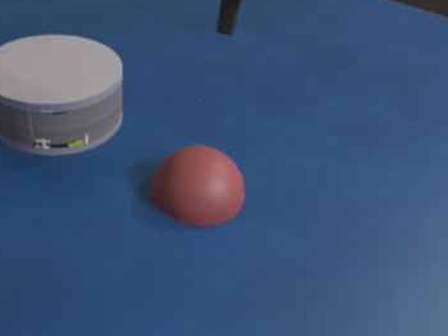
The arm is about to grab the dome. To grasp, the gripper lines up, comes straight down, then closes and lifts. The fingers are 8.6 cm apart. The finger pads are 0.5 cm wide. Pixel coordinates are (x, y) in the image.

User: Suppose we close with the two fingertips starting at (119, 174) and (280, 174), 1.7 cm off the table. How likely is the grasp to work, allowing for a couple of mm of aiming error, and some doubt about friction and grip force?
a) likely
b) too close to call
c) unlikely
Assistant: c
